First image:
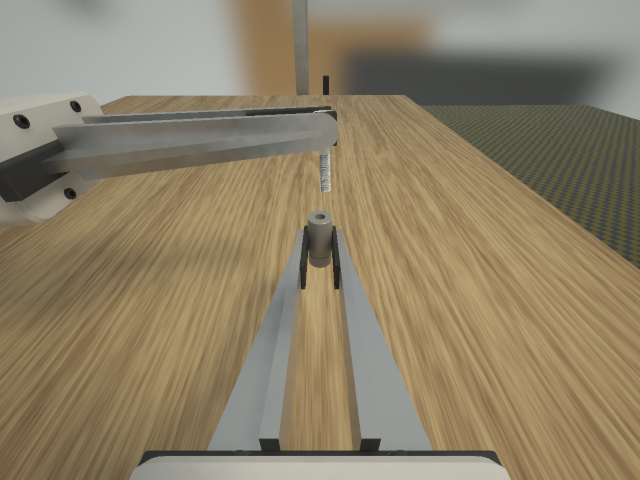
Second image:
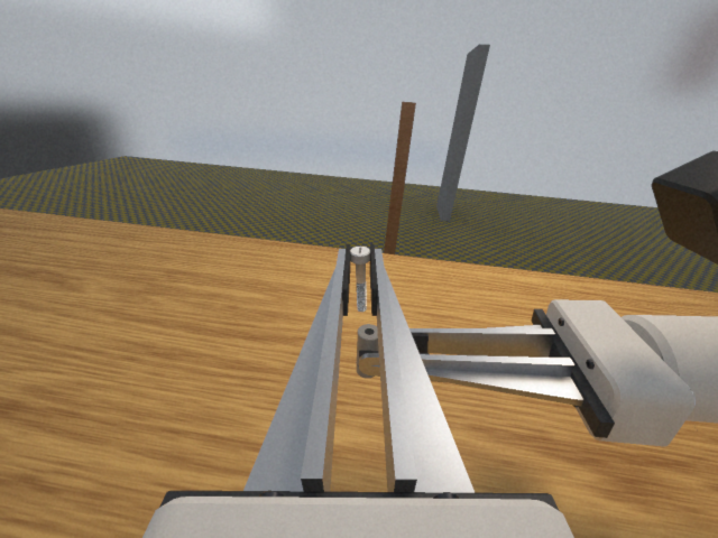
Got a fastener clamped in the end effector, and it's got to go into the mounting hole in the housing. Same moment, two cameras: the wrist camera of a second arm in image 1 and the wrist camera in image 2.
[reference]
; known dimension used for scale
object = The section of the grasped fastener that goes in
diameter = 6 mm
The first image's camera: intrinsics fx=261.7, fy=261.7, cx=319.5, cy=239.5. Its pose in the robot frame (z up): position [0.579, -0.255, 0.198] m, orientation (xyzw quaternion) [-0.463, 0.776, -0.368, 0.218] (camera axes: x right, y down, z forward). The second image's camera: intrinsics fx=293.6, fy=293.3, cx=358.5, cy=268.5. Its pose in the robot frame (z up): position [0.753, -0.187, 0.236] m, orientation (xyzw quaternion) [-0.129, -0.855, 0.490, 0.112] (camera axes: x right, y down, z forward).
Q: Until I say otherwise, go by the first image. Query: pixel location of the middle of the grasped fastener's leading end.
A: (325, 190)

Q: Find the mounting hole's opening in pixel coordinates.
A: (320, 216)

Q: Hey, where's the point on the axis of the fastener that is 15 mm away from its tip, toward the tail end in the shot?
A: (324, 164)

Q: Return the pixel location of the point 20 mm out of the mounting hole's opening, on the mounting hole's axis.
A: (320, 185)

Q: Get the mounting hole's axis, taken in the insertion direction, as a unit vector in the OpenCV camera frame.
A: [0.00, 0.80, 0.61]

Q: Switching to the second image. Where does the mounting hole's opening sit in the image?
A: (369, 331)

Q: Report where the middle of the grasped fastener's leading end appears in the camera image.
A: (361, 309)

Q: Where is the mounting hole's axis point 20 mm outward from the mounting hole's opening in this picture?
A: (370, 306)

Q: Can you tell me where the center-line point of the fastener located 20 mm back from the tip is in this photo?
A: (361, 282)

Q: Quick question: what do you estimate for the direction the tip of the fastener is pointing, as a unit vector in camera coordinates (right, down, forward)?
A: [0.03, 0.85, 0.52]

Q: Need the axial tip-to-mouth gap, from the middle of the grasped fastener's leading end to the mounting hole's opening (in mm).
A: 14

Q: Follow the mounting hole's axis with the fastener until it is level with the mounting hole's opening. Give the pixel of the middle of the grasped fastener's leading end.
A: (361, 327)

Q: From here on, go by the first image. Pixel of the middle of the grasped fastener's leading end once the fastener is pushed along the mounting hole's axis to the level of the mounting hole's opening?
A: (325, 211)

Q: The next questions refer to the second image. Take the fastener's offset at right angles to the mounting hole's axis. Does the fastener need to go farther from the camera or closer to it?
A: Closer to the camera, by 4 mm.

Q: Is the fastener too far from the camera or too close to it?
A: Too far from the camera, by 4 mm.

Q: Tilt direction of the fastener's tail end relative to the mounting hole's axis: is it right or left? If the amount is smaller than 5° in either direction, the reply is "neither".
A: neither

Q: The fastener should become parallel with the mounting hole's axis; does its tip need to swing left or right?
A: Left

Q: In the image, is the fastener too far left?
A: Yes

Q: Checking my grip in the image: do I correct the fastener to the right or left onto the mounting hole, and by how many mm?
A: Right, 5 mm

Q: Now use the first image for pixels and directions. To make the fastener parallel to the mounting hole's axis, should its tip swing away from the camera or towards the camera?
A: Away

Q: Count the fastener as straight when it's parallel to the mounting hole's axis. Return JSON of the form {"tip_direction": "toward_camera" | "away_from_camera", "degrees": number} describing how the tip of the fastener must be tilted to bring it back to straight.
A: {"tip_direction": "away_from_camera", "degrees": 3}

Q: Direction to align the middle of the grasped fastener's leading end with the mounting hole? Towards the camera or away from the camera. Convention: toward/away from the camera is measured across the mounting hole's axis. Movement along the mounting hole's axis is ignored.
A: Towards

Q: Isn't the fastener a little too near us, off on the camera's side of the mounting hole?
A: No
